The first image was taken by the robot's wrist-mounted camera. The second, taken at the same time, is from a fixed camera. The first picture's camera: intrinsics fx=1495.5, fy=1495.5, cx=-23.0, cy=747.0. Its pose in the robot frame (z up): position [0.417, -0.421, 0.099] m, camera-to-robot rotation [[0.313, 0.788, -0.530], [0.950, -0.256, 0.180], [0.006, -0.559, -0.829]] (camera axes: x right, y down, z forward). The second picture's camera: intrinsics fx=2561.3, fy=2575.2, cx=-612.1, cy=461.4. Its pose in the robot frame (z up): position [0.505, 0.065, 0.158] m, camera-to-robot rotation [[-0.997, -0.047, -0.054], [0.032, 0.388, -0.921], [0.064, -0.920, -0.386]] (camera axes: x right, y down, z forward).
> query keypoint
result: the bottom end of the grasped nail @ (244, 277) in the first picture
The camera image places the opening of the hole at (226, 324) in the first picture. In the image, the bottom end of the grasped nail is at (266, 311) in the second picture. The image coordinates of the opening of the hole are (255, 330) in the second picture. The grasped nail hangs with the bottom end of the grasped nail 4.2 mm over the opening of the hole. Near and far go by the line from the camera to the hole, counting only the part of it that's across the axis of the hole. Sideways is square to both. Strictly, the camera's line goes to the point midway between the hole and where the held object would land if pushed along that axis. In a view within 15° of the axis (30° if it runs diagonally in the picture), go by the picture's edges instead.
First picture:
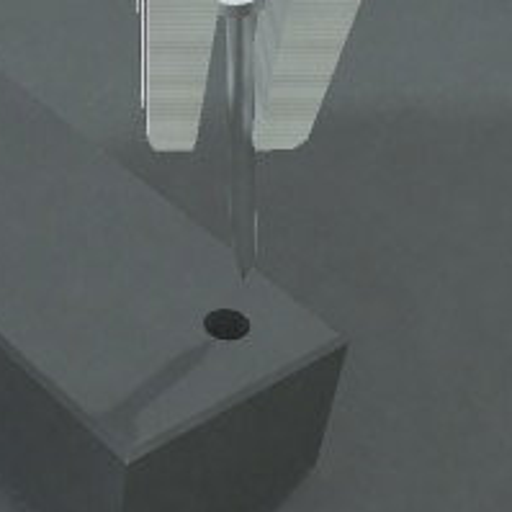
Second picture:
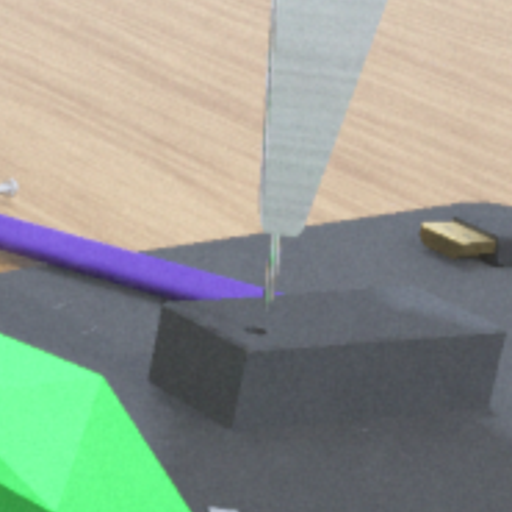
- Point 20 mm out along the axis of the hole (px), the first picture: (264, 119)
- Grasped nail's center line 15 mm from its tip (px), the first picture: (241, 129)
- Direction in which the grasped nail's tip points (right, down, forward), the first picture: [0.16, 0.51, 0.85]
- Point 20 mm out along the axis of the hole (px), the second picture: (277, 224)
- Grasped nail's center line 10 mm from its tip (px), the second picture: (274, 255)
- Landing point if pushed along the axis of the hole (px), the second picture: (261, 333)
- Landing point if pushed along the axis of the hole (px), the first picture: (236, 316)
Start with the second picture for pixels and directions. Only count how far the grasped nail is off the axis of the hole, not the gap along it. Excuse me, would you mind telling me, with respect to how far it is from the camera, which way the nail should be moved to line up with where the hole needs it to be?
Farther from the camera
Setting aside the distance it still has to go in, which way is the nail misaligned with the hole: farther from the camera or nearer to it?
Nearer
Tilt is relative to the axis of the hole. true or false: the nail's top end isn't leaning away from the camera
false
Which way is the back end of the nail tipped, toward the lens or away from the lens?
Away from the lens
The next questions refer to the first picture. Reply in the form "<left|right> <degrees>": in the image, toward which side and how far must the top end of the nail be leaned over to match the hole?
right 9
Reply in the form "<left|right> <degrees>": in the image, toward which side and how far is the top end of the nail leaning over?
left 9
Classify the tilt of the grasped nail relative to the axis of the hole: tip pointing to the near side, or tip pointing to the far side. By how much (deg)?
5° to the far side
